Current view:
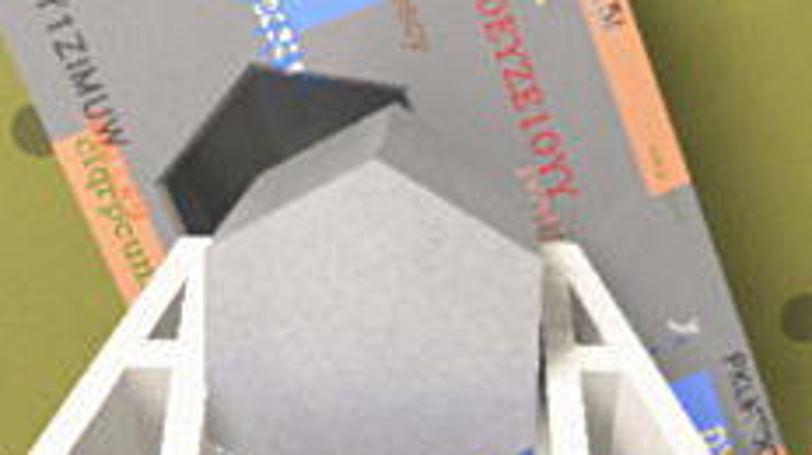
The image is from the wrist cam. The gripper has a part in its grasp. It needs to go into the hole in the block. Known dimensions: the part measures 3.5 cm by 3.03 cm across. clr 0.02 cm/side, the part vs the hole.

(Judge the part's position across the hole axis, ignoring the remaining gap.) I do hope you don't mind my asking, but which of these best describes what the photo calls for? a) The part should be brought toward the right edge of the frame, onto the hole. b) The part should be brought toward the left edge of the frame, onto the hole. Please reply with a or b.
b
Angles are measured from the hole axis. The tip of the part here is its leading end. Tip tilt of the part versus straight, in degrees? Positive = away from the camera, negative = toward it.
+4°
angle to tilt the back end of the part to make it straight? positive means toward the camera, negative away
-4°
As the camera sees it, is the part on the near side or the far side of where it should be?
the far side
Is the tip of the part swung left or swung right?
It's swung right.
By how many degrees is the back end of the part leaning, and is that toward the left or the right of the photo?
3°, toward the left.
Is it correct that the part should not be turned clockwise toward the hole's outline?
Yes
